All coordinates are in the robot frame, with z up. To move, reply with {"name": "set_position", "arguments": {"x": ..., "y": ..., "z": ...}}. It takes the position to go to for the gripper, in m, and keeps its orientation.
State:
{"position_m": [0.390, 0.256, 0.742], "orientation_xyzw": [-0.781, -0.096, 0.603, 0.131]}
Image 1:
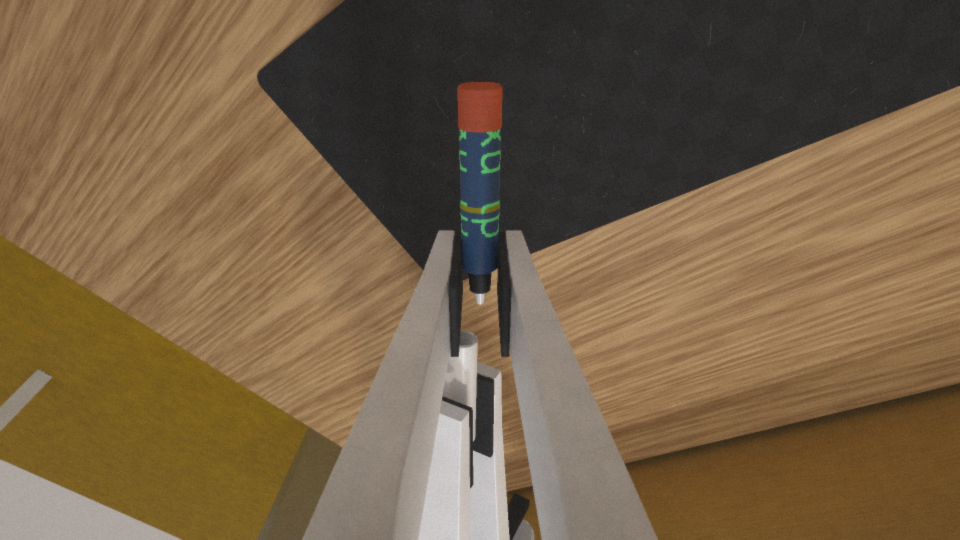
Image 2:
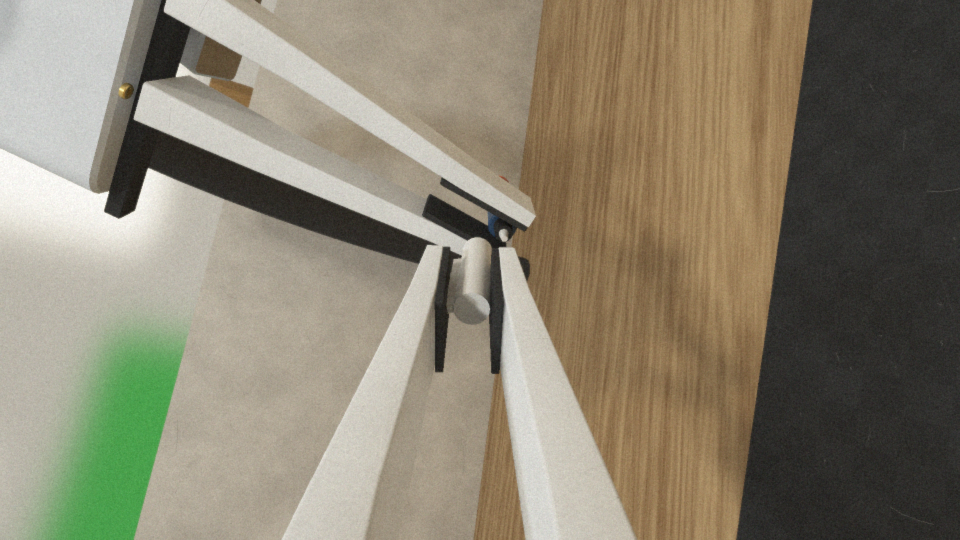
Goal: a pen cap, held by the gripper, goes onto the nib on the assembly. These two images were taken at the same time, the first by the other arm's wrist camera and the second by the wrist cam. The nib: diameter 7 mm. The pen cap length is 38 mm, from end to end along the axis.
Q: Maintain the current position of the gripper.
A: {"name": "set_position", "arguments": {"x": 0.390, "y": 0.256, "z": 0.742}}
